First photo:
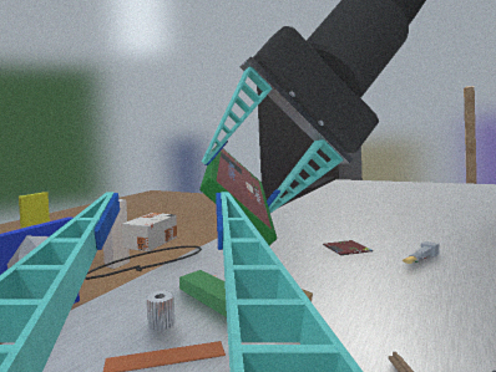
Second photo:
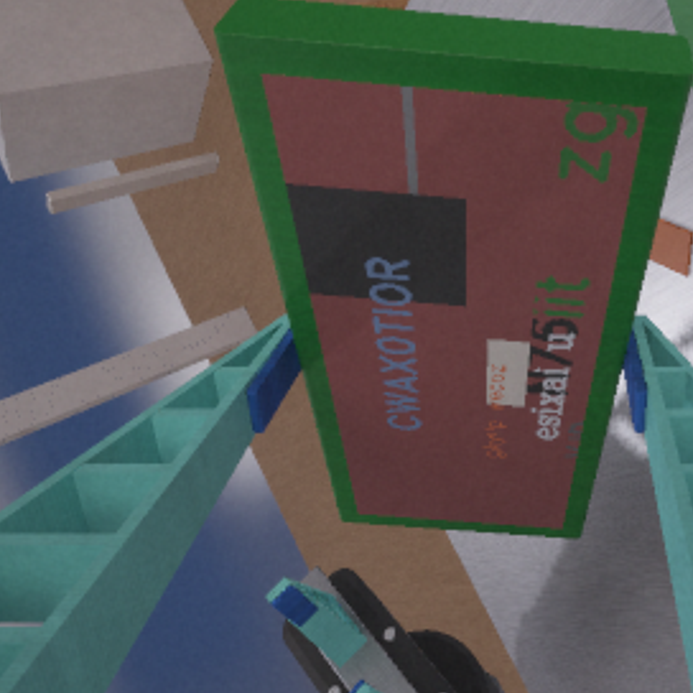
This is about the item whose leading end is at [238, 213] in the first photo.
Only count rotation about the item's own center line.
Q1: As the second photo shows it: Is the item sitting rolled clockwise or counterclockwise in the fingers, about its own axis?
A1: clockwise

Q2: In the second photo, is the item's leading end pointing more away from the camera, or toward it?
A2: away

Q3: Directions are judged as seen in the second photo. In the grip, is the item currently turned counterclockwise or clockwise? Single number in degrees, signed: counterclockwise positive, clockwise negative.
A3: -2
